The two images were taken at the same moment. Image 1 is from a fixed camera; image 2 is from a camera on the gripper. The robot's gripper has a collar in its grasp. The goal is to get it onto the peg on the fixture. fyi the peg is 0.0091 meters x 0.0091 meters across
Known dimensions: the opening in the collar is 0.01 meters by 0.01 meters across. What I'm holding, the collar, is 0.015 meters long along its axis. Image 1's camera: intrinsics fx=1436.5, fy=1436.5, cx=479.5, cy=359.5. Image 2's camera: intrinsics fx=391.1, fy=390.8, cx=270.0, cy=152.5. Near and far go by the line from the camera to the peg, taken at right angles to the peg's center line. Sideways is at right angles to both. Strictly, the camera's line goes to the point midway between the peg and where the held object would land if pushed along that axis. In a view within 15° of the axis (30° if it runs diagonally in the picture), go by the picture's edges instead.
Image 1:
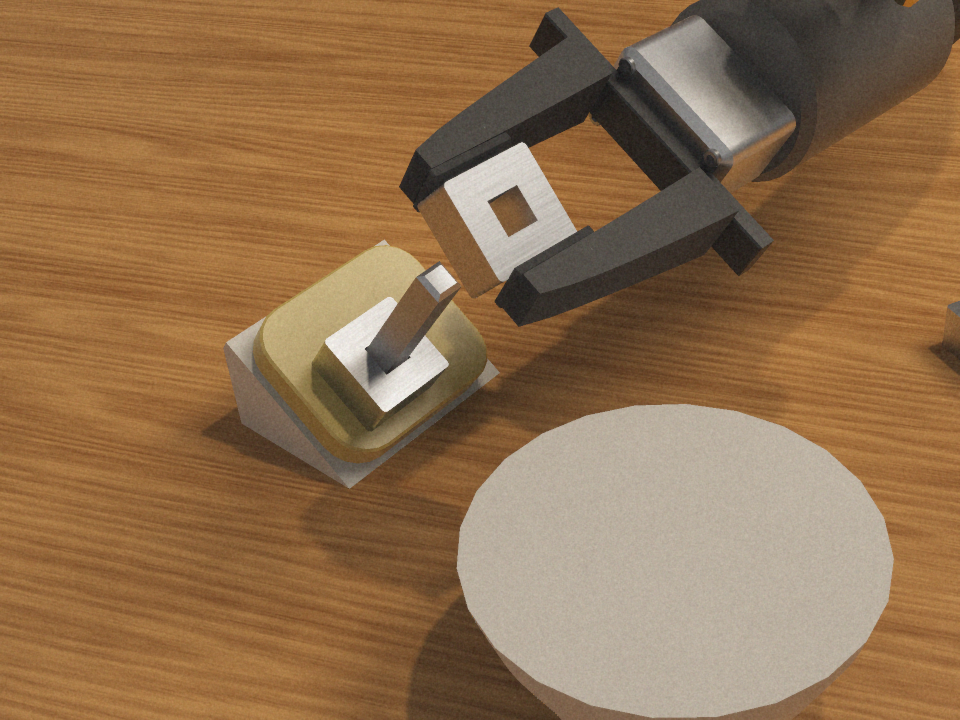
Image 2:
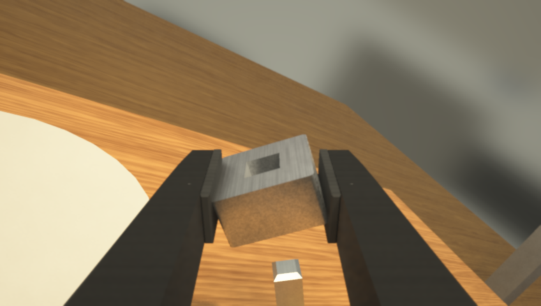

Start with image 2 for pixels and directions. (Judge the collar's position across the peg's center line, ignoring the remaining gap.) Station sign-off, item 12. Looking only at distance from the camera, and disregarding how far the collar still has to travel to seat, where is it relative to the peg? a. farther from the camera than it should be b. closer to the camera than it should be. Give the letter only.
b
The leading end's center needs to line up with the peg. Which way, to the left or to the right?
Right
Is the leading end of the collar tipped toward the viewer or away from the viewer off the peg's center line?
Toward
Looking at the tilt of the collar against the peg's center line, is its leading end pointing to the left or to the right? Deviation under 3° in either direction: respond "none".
Right
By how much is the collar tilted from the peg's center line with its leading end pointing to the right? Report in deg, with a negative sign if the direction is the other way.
+12
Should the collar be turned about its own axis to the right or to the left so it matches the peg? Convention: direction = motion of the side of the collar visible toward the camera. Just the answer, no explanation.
Right
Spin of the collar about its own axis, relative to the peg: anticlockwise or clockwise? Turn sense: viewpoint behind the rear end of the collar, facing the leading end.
Clockwise
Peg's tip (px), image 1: [440, 279]
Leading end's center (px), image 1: [483, 230]
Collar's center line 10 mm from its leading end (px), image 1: [502, 217]
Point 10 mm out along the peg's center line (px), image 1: [453, 260]
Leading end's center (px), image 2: [278, 208]
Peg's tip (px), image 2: [286, 266]
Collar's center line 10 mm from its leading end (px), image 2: [267, 180]
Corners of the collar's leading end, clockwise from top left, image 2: [238, 197], [318, 175], [329, 224], [229, 249]
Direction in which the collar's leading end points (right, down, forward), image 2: [0.30, 0.87, 0.39]
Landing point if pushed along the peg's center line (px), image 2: [284, 272]
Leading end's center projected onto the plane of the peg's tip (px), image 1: [449, 276]
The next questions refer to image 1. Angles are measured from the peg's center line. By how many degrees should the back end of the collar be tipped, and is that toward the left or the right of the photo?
11°, toward the left.
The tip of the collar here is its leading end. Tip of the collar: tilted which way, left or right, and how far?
11° to the left
